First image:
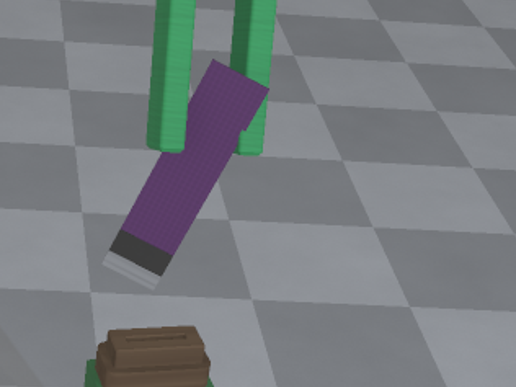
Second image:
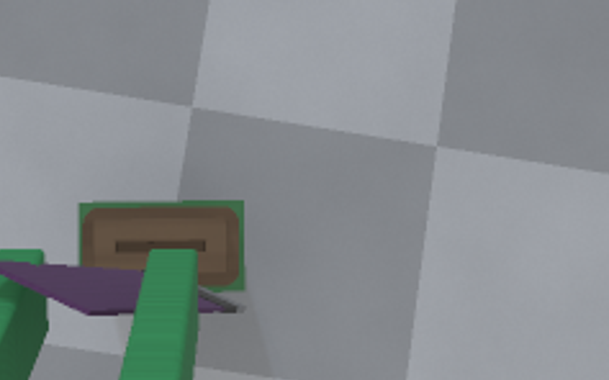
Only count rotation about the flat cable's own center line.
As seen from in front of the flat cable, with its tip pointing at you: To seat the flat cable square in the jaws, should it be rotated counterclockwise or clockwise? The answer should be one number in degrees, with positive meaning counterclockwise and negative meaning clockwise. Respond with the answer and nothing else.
-22.6
